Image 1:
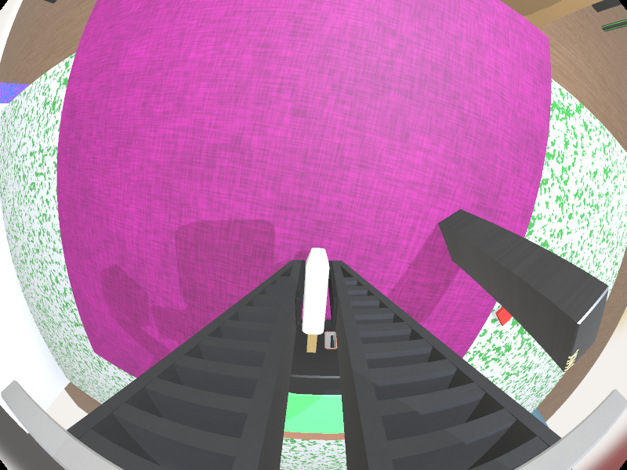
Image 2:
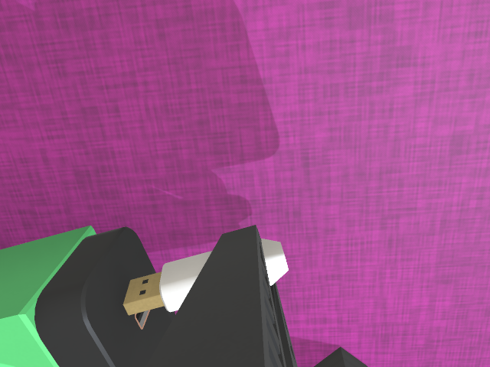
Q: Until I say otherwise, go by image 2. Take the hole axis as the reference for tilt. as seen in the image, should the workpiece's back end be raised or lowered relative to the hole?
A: it should be lowered.

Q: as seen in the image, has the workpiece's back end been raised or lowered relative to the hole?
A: it's been raised.

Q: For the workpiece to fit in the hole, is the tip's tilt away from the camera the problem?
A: No

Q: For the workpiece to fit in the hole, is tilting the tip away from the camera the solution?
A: Yes

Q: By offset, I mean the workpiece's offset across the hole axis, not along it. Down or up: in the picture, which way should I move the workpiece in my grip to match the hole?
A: down

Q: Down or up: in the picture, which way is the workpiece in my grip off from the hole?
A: up

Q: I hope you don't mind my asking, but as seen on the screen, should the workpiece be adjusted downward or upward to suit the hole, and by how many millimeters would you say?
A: Downward, 4.6 mm

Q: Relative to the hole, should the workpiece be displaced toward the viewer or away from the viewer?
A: Away from the viewer

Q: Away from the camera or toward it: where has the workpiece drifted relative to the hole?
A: Toward it
